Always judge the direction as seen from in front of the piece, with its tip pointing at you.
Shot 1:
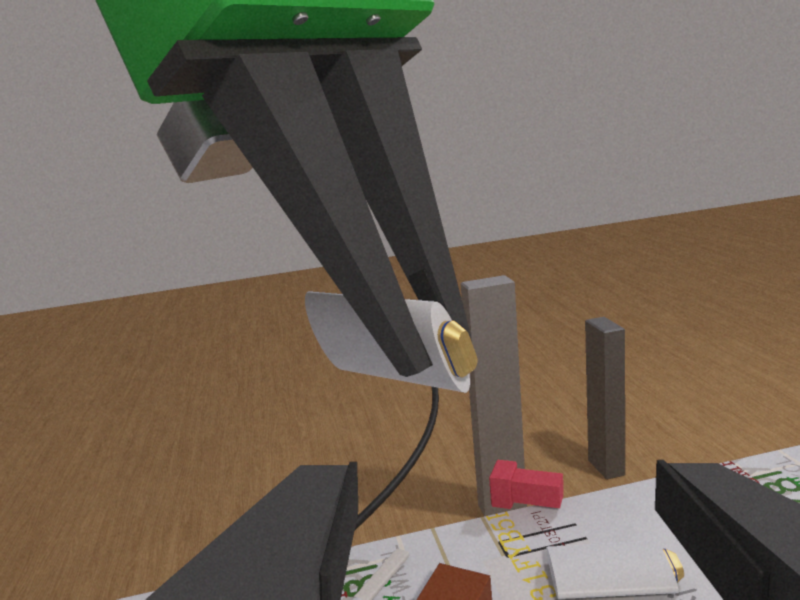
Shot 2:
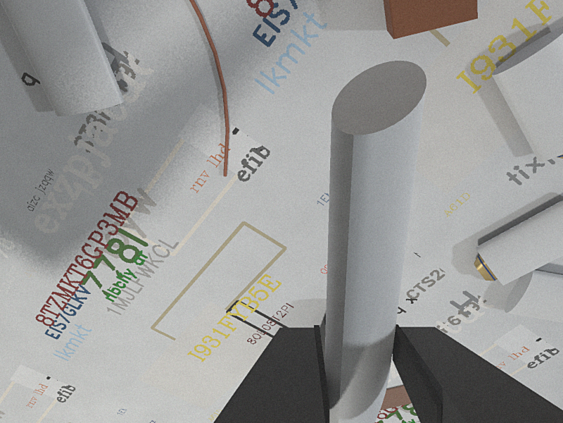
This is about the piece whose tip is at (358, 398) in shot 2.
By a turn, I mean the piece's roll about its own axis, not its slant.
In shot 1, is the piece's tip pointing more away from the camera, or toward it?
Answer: toward
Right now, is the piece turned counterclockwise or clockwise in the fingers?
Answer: counterclockwise
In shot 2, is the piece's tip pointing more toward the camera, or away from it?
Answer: away
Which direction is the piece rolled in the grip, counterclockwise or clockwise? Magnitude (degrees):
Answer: 19 degrees counterclockwise
